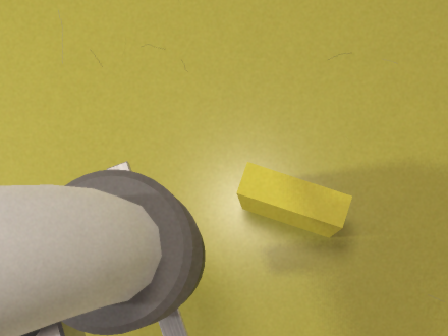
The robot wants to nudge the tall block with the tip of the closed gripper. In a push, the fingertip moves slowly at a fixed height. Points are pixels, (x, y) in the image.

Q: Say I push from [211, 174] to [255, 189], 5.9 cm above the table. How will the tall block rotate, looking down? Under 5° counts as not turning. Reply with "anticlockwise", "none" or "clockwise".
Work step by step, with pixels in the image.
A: In the image, it goes mostly right.
The center of mass is at [292, 203].
The push's line passes through the center of mass.
Pushing right, through the center of mass, slides it with almost no turn.
Answer: none
